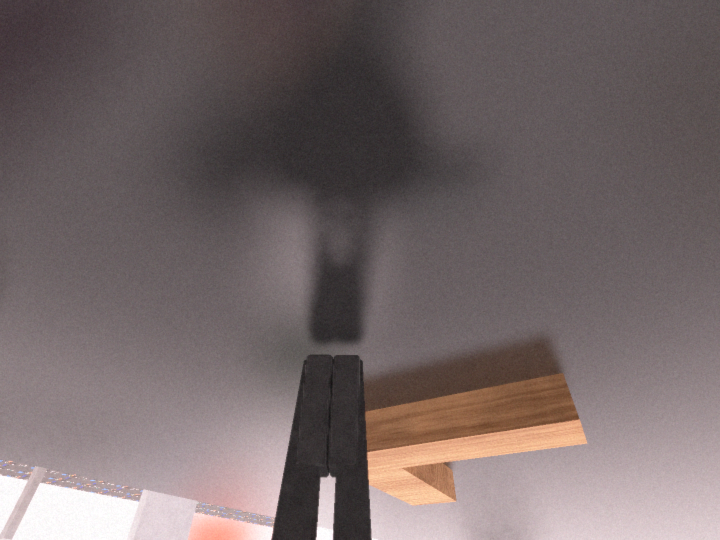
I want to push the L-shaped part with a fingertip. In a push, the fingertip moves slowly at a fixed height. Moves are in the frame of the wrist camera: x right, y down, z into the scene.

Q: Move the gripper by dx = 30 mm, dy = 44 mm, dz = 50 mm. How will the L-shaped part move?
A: It slides along with almost no turn.
